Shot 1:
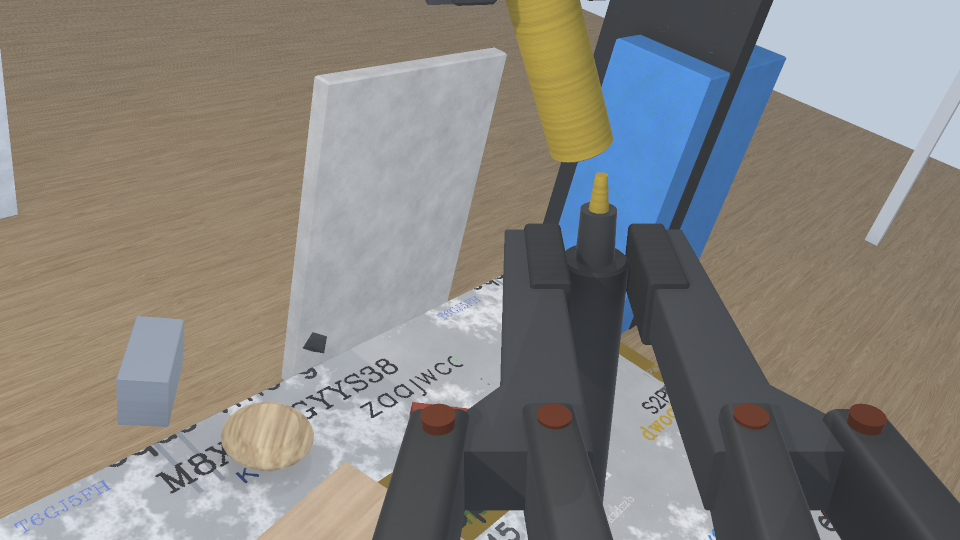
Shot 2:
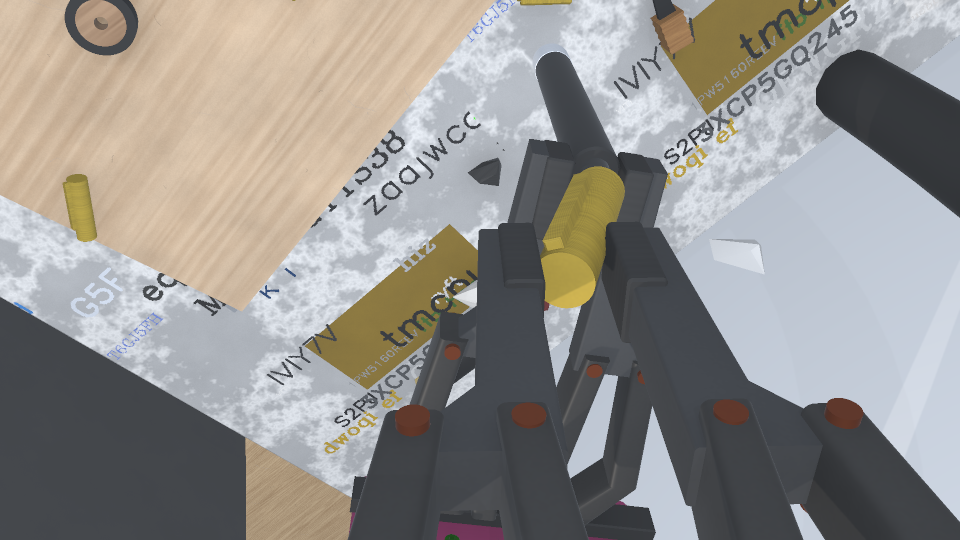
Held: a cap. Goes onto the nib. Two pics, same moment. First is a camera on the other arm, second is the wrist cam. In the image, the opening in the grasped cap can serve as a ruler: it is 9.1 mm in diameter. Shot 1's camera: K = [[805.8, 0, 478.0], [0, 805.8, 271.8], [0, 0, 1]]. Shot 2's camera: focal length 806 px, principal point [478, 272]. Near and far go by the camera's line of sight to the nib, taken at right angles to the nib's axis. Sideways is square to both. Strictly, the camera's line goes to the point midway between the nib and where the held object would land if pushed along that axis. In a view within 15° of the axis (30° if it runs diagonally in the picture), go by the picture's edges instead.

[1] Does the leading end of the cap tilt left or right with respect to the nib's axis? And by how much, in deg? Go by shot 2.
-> Right, 16 deg
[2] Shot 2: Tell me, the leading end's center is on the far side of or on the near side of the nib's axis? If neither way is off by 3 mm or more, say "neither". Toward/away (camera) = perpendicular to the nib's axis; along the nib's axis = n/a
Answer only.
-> Near side
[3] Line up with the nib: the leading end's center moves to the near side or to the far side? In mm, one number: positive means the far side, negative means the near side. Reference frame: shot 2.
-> 5.1
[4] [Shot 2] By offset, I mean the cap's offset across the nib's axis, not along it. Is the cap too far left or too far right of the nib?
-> left
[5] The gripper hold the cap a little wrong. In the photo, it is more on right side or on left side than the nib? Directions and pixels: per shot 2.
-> Left side
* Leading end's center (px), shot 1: [581, 146]
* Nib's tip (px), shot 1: [601, 174]
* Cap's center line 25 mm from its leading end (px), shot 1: [547, 16]
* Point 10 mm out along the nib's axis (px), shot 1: [606, 122]
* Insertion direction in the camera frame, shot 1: [0.00, 0.86, 0.51]
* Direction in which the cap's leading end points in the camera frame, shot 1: [0.30, 0.79, 0.53]
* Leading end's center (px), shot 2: [598, 190]
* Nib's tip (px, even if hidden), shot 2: [606, 200]
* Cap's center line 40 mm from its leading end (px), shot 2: [565, 274]
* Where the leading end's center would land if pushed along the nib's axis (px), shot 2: [596, 183]
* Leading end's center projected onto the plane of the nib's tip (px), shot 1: [580, 166]
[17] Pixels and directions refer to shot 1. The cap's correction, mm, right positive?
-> 4.0 mm
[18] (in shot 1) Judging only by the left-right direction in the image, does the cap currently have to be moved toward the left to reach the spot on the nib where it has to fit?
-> No
